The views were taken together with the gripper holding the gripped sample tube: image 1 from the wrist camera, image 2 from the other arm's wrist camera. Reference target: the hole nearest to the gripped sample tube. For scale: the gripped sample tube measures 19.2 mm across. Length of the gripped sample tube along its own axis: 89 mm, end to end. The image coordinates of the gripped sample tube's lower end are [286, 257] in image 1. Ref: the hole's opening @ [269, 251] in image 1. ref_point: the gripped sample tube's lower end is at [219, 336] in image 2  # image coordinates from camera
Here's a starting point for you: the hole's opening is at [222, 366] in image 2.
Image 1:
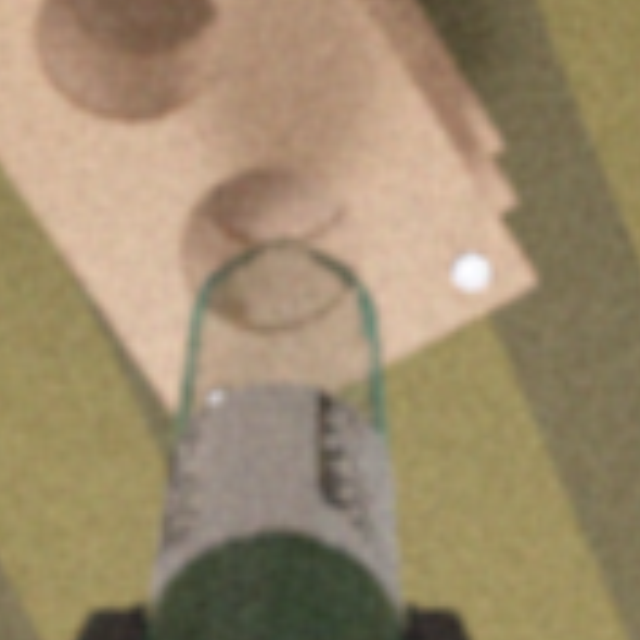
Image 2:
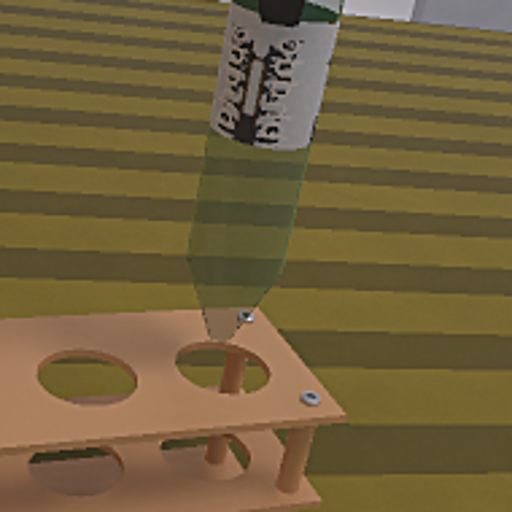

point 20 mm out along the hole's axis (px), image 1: [265, 336]
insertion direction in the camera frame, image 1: [0.00, -0.28, 0.96]
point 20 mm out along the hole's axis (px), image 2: [240, 282]
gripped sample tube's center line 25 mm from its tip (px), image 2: [241, 226]
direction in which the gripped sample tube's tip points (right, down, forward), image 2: [-0.14, 0.86, 0.49]
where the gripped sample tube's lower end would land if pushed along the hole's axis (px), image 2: [214, 360]
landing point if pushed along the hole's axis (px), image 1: [287, 234]

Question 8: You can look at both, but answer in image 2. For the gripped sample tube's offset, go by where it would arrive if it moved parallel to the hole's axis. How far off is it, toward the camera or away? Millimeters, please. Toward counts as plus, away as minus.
-2 mm

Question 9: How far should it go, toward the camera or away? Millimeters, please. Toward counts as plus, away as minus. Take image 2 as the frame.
+2 mm

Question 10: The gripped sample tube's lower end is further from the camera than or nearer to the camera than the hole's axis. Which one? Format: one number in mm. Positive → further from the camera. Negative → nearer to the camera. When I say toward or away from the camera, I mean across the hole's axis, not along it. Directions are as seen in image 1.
-2

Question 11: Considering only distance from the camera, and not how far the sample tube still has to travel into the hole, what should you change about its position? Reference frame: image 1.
Move it farther from the camera
